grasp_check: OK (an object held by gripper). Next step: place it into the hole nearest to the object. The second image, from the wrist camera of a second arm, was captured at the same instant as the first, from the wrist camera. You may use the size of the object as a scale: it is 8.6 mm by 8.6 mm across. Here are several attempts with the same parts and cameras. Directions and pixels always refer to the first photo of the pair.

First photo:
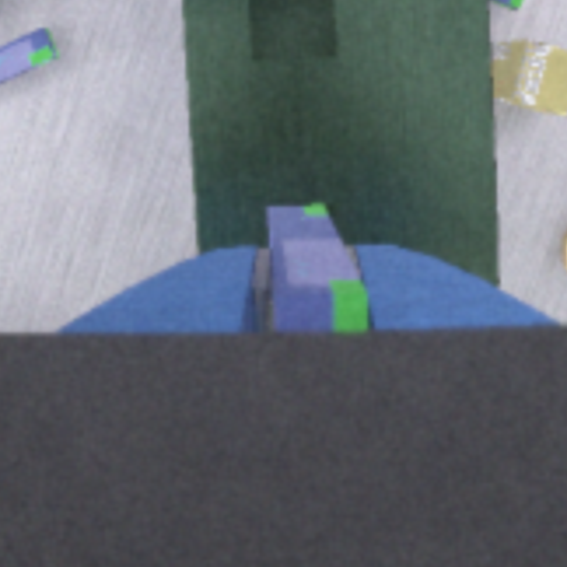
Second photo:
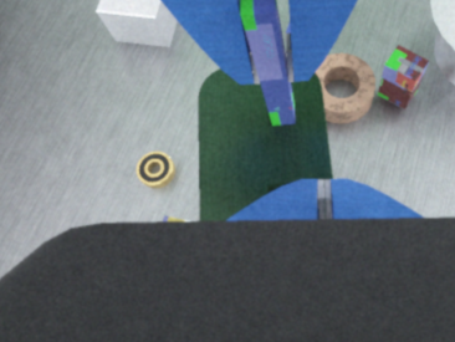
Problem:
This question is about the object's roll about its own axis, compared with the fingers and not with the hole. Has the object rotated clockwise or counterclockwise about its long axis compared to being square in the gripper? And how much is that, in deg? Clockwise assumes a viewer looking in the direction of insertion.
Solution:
0 degrees

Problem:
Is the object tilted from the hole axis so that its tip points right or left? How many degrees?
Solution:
2 degrees left

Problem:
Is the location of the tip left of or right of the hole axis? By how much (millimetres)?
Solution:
1.3 mm left

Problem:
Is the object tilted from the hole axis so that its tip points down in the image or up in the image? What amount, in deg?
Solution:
0 degrees

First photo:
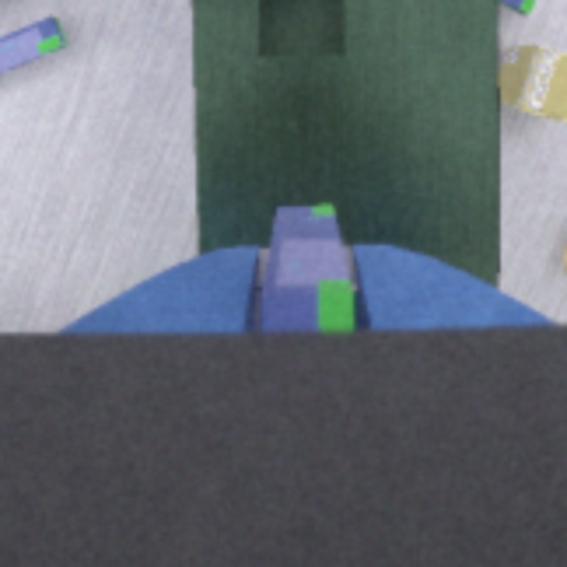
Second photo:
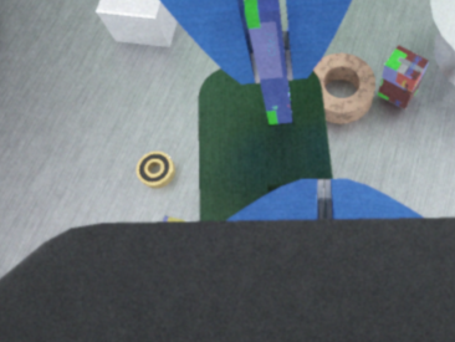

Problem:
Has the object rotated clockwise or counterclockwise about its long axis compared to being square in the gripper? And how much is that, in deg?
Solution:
0 degrees

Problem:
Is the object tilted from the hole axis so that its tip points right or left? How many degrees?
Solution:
0 degrees

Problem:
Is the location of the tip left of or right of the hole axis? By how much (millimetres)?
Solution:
0.0 mm

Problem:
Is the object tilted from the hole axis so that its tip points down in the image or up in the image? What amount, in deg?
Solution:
0 degrees

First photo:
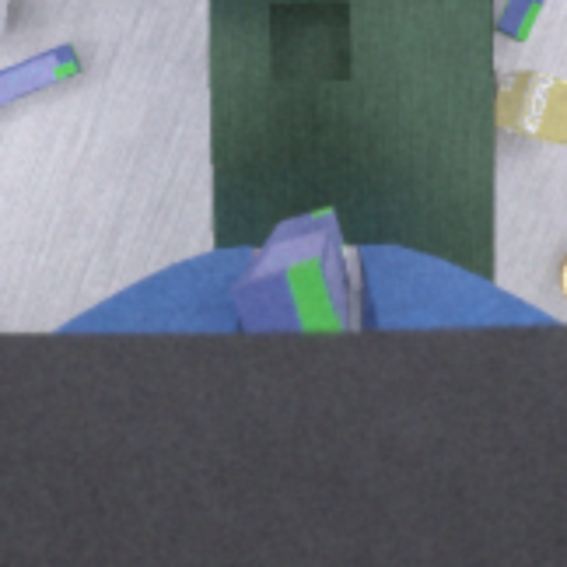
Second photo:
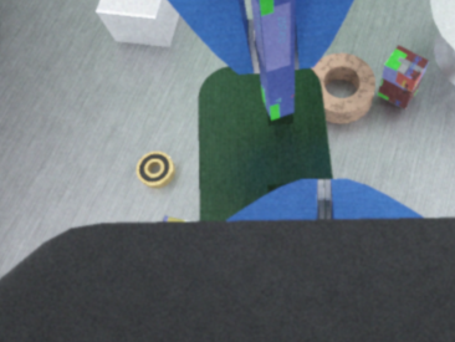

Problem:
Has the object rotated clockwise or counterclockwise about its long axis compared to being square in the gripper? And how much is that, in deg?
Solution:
16 degrees counterclockwise

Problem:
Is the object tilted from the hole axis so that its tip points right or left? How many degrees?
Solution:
3 degrees right

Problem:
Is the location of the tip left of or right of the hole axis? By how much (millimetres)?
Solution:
0.1 mm left

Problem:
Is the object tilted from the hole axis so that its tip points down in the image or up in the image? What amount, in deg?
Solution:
1 degree down

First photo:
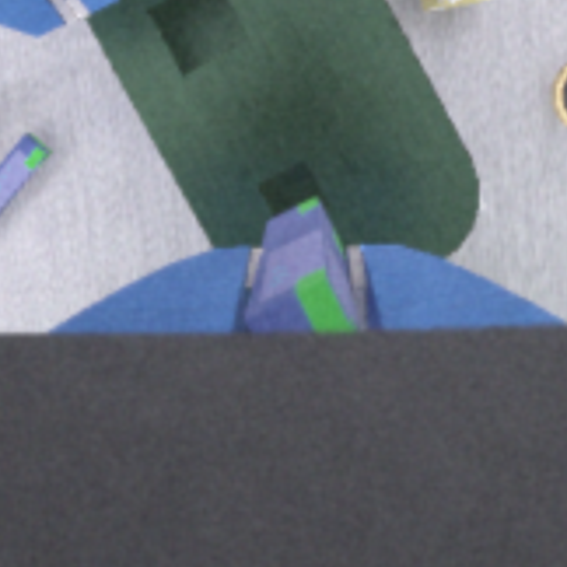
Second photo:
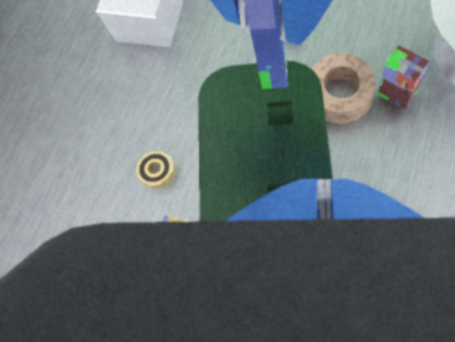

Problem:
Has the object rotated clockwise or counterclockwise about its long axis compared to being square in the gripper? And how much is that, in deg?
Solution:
26 degrees counterclockwise

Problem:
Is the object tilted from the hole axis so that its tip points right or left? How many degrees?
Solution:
0 degrees

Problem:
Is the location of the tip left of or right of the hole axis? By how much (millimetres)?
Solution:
2.0 mm right

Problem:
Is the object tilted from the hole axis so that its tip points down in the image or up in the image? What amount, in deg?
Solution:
0 degrees

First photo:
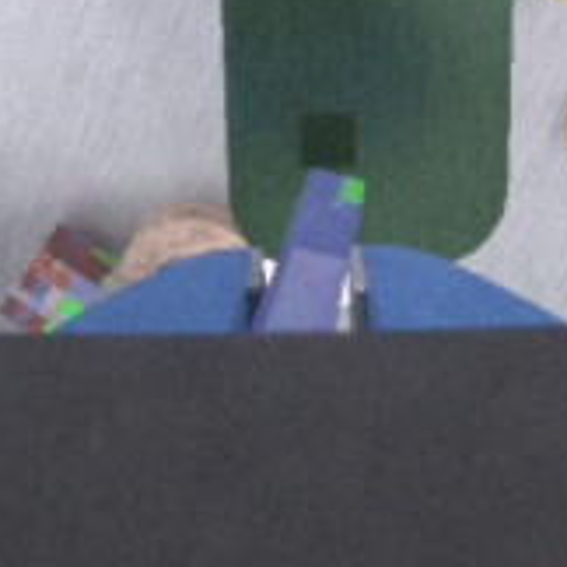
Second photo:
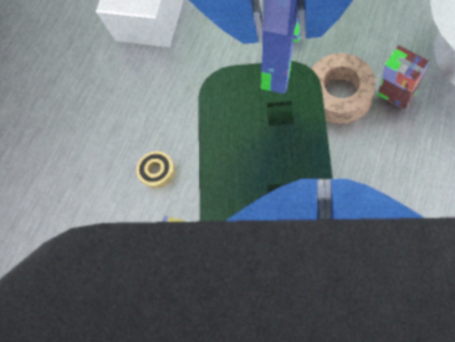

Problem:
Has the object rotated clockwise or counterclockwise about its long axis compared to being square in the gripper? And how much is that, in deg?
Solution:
15 degrees clockwise

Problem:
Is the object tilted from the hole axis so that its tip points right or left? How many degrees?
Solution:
7 degrees right

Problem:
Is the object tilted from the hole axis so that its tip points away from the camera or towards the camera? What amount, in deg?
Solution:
0 degrees
